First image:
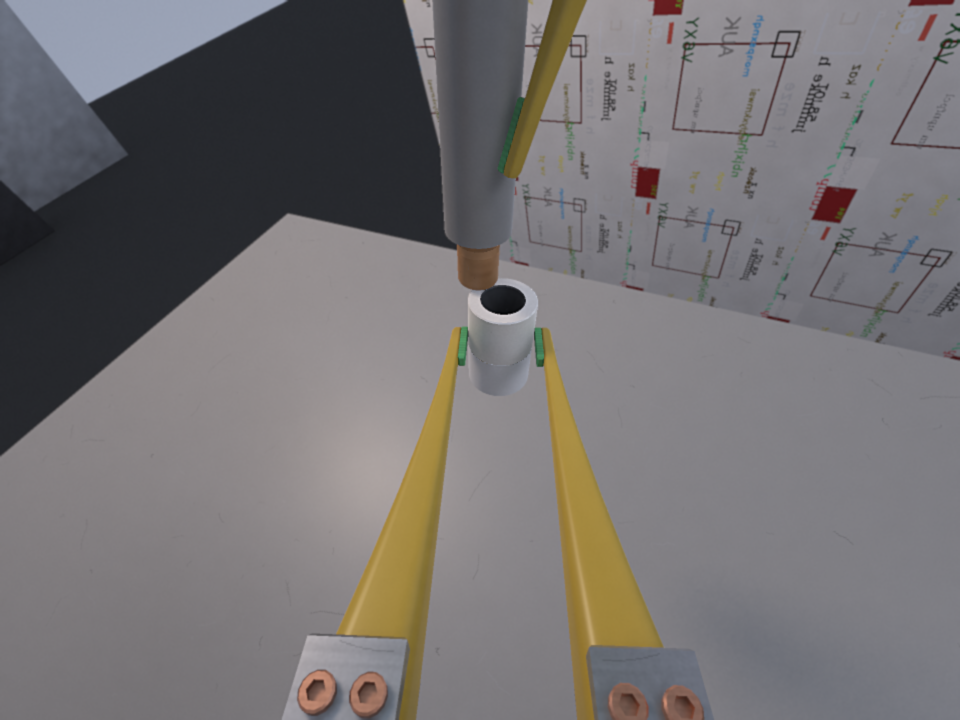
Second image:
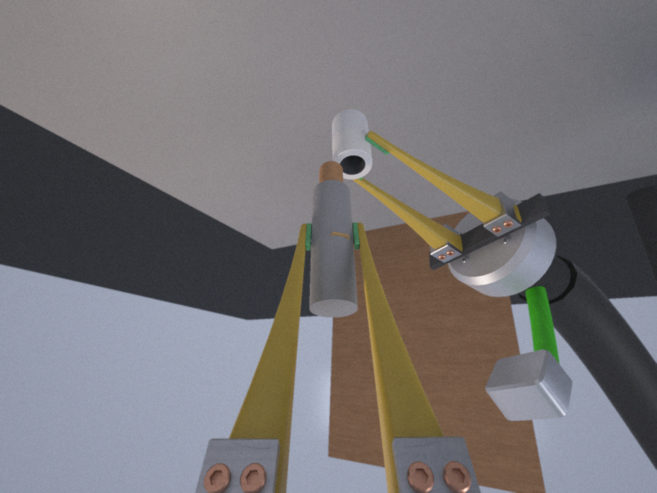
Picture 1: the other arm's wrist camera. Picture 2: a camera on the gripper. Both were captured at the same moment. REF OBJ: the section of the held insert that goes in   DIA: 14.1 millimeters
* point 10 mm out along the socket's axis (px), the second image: [353, 177]
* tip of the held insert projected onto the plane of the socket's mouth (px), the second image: [331, 168]
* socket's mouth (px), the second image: [352, 165]
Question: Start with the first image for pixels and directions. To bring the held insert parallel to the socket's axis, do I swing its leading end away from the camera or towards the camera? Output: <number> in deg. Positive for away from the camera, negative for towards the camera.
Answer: 0
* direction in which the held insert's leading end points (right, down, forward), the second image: [-0.01, -0.84, 0.55]
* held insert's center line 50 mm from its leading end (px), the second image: [332, 237]
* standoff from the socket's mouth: 1.1 mm
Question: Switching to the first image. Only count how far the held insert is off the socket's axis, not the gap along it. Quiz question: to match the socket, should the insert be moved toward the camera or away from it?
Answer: Toward it
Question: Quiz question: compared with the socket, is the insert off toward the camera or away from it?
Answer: Away from it
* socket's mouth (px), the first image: [502, 299]
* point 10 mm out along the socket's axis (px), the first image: [504, 275]
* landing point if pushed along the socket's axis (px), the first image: [478, 280]
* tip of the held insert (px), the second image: [331, 169]
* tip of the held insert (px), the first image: [478, 278]
